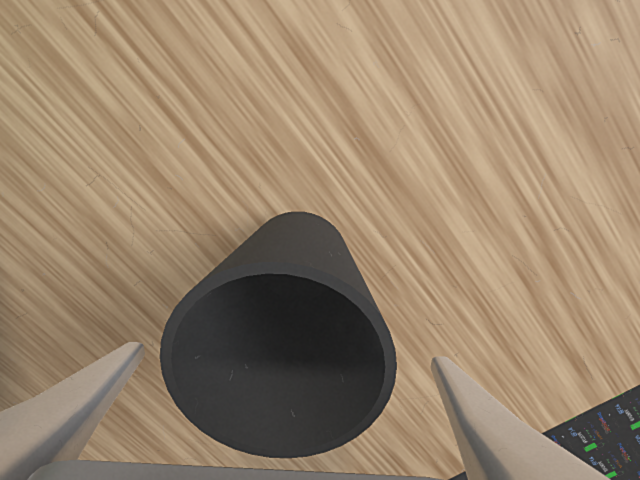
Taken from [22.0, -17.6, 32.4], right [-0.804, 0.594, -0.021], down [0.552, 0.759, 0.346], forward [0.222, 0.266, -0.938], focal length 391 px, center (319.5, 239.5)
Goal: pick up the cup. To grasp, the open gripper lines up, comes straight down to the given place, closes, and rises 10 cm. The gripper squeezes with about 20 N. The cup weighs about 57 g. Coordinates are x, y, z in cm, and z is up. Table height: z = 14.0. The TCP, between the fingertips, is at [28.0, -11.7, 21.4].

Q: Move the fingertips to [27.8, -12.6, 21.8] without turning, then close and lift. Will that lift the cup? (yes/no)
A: yes
